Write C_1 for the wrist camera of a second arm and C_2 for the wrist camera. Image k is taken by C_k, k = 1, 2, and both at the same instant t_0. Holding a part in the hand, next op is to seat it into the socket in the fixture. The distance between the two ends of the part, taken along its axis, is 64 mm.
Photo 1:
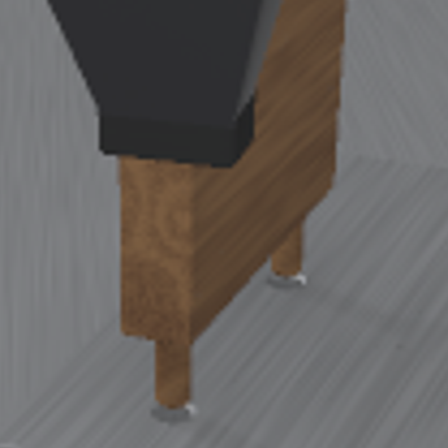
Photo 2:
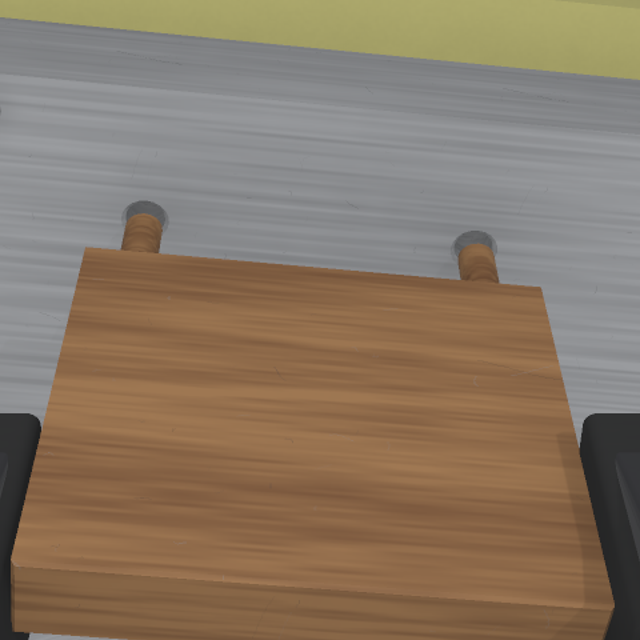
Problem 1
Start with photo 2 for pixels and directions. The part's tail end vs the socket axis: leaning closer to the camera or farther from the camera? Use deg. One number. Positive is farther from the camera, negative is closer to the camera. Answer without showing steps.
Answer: 0
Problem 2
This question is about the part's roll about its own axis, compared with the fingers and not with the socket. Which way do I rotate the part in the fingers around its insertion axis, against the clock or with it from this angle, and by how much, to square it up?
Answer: Against the clock, 6°
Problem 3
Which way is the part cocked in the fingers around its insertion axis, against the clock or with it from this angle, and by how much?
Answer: With the clock, 6°
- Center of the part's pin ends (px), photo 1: x=233, y=332
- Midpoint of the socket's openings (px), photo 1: x=233, y=342
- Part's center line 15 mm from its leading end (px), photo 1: x=236, y=240
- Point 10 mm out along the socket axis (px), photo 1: x=235, y=281
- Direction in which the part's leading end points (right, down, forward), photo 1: [0.04, 0.81, 0.58]
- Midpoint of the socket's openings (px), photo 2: x=310, y=235
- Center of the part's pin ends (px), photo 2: x=311, y=241
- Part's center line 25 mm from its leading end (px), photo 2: x=311, y=360
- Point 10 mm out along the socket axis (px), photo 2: x=310, y=278
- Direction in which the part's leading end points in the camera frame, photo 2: [0.00, -0.54, 0.84]
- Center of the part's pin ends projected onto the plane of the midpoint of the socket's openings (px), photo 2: x=311, y=234
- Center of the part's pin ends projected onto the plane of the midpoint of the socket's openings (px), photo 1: x=232, y=342
